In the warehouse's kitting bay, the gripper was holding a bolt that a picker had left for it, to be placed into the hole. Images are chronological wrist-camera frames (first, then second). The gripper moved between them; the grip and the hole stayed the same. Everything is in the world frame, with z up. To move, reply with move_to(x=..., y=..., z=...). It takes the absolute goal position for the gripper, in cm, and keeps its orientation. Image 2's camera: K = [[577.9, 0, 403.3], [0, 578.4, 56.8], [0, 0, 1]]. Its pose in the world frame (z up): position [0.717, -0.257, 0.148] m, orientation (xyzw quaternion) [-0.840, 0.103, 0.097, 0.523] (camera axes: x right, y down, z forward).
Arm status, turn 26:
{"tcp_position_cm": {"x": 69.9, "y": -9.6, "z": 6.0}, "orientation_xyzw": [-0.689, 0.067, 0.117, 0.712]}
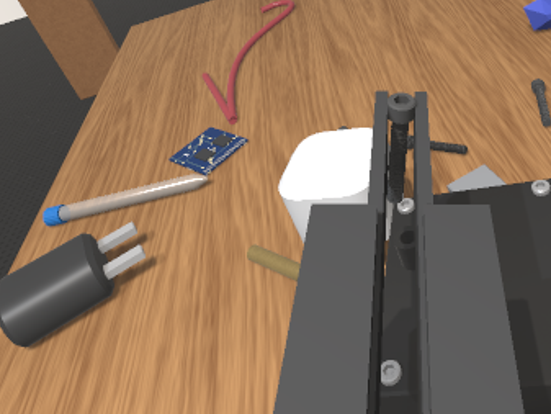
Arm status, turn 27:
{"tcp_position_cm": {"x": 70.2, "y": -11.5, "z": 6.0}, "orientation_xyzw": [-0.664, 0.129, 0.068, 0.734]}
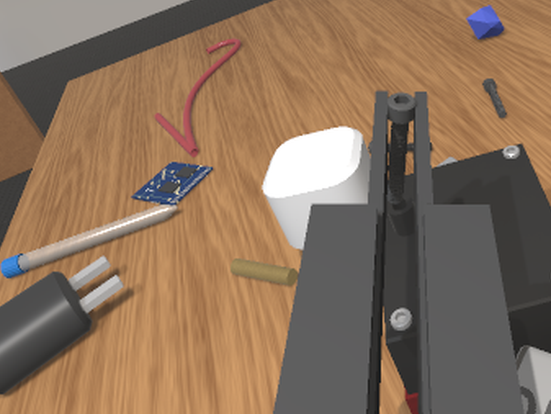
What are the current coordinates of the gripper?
{"x": 70.2, "y": -11.5, "z": 6.0}

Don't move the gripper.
move_to(x=70.2, y=-11.5, z=6.0)

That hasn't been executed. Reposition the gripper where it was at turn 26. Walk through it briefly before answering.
Now at {"x": 70.2, "y": -11.5, "z": 6.0}
Move by {"x": -0.3, "y": 1.9, "z": 0.0}
x: 70.2 - 0.3 = 69.9
y: -11.5 + 1.9 = -9.6
z: 6.0 + 0.0 = 6.0
Answer: move_to(x=69.9, y=-9.6, z=6.0)
